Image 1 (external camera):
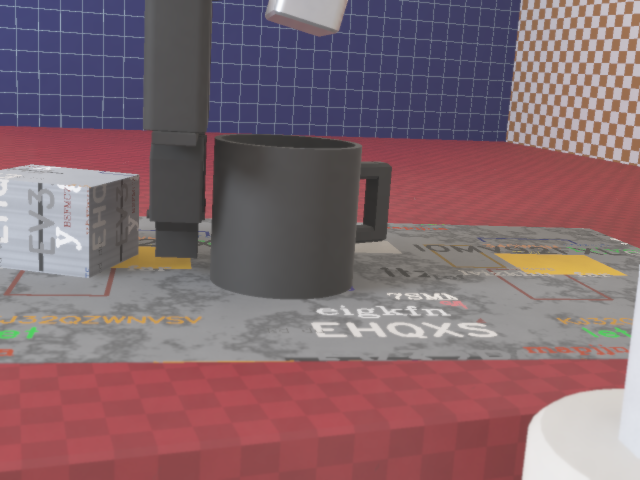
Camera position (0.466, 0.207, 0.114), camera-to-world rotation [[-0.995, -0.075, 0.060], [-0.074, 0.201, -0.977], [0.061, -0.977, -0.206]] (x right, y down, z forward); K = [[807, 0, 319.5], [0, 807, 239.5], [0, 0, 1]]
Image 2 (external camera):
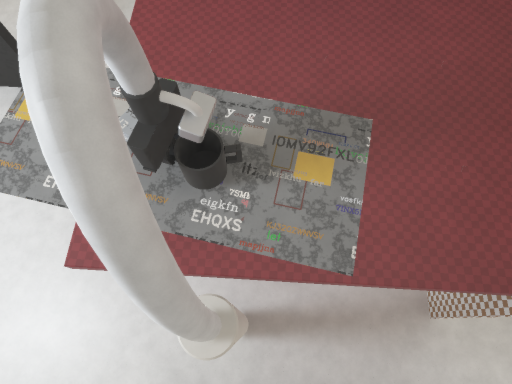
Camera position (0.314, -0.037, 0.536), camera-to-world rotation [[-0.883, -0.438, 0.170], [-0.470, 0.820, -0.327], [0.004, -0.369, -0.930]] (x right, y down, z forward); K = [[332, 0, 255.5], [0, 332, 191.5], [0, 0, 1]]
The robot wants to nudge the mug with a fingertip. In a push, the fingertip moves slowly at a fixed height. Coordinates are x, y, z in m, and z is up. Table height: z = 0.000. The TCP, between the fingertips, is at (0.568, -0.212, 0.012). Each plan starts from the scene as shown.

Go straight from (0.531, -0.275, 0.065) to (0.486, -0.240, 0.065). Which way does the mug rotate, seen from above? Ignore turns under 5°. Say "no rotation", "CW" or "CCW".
CW

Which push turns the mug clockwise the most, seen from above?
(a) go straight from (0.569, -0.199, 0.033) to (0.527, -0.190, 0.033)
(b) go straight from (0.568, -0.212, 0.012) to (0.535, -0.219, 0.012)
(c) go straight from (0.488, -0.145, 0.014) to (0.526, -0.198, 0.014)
(c)
